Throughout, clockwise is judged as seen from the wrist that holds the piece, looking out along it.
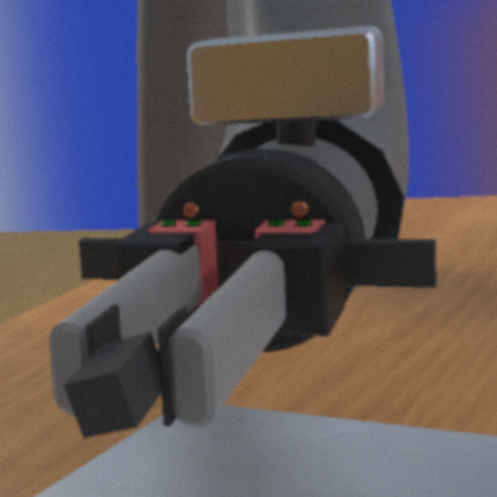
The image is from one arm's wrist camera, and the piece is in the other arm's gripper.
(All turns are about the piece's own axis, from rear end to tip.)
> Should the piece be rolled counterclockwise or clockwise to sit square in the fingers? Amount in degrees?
Counterclockwise, 17°
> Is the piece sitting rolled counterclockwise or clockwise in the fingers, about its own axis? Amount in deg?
Clockwise, 17°
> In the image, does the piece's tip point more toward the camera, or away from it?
Toward
